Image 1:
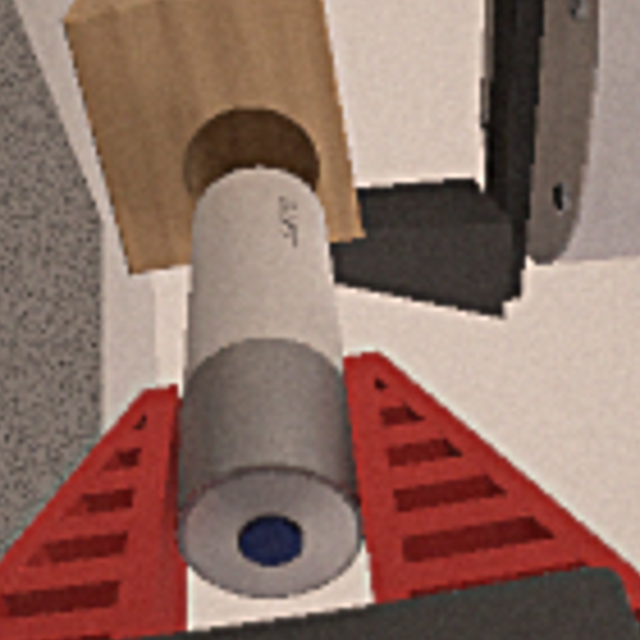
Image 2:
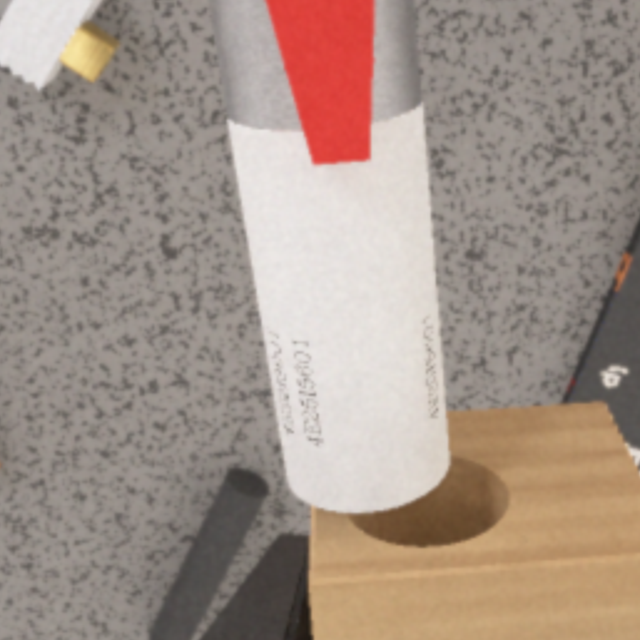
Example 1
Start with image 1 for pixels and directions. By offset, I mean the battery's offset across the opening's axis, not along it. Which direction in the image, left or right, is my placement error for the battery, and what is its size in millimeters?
Right, 1.4 mm
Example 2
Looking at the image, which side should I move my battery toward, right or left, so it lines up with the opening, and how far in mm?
Left, 1.4 mm
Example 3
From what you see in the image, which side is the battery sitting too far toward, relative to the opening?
The right
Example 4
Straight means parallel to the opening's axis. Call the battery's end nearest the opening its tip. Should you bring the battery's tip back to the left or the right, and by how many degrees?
The right, 2°
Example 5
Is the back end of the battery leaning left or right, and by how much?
Right, 2°
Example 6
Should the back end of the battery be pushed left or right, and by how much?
Left, 2°
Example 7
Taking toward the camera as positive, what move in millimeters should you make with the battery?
7.3 mm
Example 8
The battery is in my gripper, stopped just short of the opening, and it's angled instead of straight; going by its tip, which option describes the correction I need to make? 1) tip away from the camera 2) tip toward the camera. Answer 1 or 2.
1
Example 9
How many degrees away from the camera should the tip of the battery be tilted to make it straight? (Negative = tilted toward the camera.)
3°
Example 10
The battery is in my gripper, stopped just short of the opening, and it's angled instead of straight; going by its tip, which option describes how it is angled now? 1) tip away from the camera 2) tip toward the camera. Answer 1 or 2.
2
